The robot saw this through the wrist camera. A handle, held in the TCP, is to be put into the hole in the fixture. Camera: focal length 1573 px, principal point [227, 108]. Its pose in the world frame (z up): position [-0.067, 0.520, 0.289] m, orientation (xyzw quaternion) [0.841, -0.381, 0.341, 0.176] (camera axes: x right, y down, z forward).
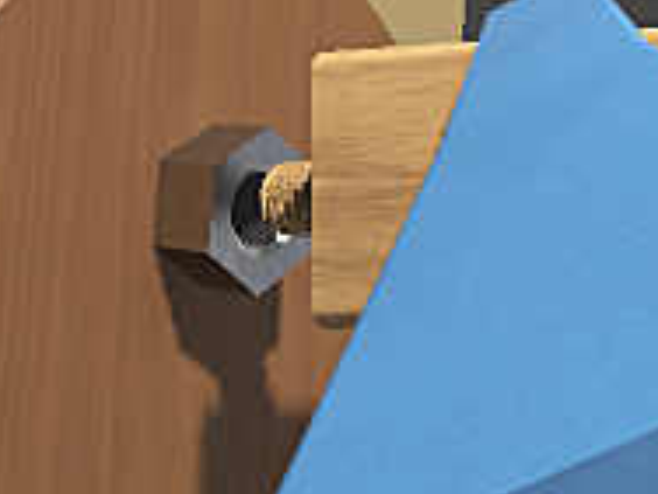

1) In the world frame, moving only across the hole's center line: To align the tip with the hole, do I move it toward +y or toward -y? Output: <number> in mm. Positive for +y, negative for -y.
-3.3
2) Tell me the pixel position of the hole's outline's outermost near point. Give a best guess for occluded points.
[236, 208]
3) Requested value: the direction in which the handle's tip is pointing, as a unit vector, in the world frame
[-0.04, -0.12, -0.99]
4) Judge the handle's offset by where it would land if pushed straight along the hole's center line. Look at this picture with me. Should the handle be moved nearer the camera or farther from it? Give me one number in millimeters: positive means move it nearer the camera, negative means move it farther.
-2.7 mm
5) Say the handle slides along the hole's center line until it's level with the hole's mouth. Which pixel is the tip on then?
[251, 195]
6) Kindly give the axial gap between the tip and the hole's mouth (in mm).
6.3 mm
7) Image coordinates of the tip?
[285, 199]
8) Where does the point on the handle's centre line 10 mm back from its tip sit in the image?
[339, 196]
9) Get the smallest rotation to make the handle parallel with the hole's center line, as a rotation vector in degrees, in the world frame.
[7, -2, 0]
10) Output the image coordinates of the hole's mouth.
[263, 211]
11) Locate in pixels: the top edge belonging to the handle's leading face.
[287, 163]
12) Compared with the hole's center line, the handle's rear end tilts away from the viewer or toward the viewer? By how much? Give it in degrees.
Toward, 5°
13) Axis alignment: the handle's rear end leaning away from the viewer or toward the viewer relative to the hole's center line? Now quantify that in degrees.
Toward, 5°
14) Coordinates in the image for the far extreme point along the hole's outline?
[290, 214]
